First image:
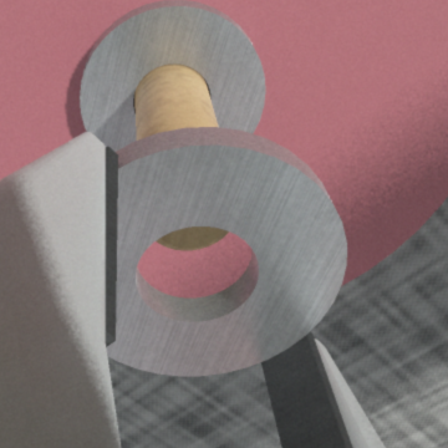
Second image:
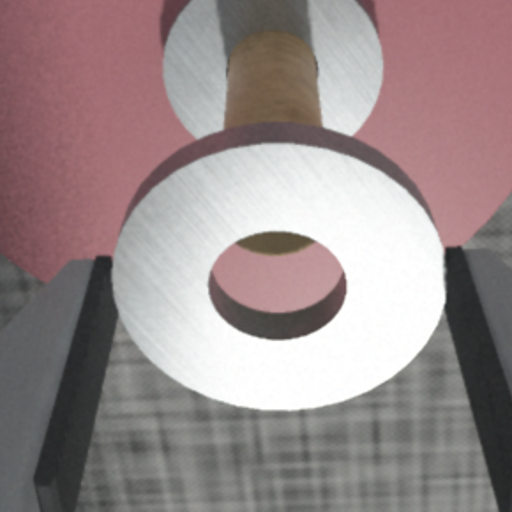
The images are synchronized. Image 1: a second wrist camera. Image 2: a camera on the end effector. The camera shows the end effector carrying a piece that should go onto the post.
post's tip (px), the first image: [190, 216]
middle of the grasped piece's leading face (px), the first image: [193, 253]
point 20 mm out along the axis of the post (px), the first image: [203, 300]
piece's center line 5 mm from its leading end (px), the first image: [196, 275]
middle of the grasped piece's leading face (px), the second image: [277, 260]
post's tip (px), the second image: [274, 217]
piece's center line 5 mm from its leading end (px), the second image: [277, 286]
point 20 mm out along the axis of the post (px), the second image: [275, 318]
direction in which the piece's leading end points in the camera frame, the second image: [0.05, -0.45, 0.89]
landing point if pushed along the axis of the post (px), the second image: [276, 215]
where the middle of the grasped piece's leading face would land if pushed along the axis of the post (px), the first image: [187, 216]
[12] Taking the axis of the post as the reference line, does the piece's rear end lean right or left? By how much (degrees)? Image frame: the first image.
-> 0°
